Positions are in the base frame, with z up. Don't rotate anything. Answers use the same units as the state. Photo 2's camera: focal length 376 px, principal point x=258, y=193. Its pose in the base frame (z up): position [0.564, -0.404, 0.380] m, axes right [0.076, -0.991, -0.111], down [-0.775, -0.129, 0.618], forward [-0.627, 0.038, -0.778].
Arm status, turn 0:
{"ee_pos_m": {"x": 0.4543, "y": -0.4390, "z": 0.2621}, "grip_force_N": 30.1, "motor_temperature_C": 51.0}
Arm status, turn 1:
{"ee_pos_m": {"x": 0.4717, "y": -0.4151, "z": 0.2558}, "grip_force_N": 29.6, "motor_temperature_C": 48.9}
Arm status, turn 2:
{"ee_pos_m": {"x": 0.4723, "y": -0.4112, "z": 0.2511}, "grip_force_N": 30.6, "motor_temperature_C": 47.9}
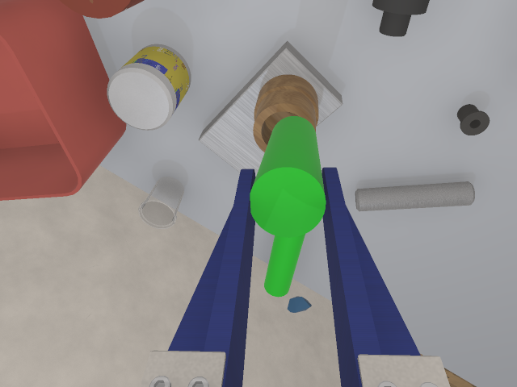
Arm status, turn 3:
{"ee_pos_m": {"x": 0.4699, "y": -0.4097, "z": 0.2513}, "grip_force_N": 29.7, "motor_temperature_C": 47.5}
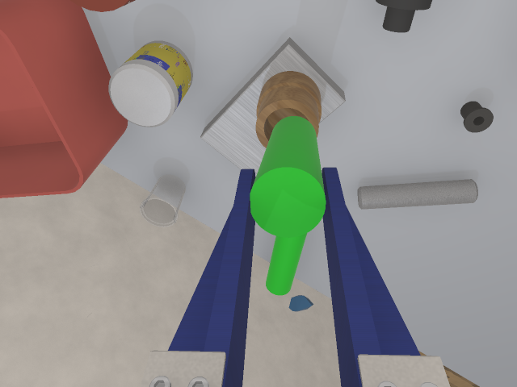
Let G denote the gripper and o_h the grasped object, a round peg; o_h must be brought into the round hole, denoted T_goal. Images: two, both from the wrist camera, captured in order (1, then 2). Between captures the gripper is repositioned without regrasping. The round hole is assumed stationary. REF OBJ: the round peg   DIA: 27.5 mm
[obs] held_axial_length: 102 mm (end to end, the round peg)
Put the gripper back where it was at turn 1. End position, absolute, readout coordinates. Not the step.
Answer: {"x": 0.4717, "y": -0.4151, "z": 0.2558}

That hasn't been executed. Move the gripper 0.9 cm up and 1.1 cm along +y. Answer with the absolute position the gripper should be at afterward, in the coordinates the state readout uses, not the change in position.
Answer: {"x": 0.4699, "y": -0.3987, "z": 0.2603}
